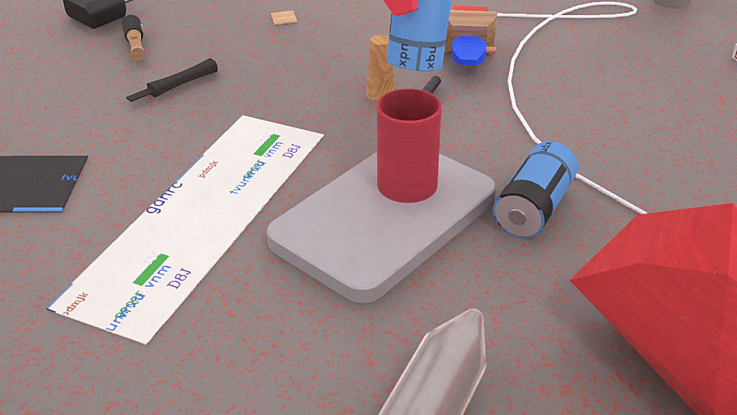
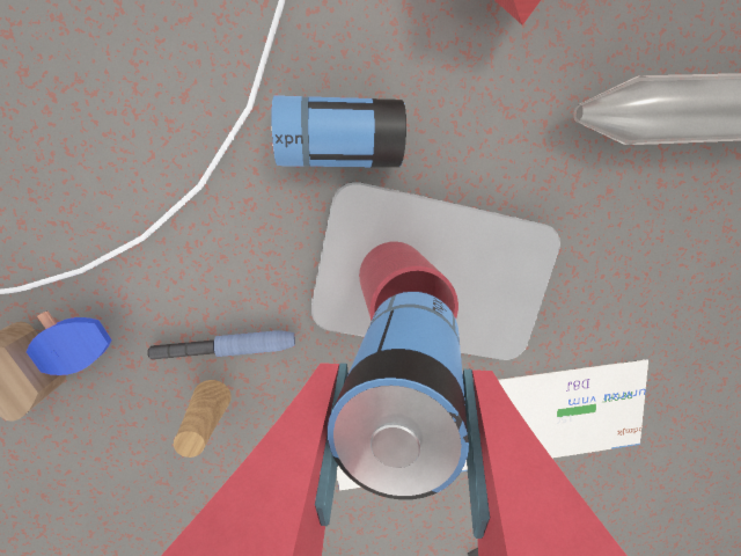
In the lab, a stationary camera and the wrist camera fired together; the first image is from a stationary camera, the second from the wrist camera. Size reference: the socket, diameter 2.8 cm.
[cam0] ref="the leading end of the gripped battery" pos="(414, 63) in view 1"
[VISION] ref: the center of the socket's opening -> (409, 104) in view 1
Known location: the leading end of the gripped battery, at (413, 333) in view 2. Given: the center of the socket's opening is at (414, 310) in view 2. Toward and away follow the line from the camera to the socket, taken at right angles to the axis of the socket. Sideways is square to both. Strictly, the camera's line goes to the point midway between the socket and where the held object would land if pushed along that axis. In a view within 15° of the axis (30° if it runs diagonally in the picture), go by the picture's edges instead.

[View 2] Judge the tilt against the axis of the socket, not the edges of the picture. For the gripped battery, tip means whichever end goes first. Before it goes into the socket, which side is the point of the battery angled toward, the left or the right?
It's angled toward the right.
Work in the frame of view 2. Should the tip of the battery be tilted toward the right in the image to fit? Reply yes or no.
no
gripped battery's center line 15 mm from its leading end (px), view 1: (418, 31)
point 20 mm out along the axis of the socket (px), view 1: (409, 67)
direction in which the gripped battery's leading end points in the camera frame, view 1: [-0.10, 0.91, 0.41]
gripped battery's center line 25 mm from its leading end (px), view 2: (407, 375)
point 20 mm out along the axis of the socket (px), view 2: (428, 333)
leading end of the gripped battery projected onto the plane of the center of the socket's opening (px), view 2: (402, 310)
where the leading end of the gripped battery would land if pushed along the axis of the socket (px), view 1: (413, 100)
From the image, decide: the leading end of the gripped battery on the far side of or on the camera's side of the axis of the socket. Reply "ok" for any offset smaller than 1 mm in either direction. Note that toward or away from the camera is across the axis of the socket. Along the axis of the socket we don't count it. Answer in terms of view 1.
far side
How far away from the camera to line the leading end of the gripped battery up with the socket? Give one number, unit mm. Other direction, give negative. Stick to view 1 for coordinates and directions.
-4
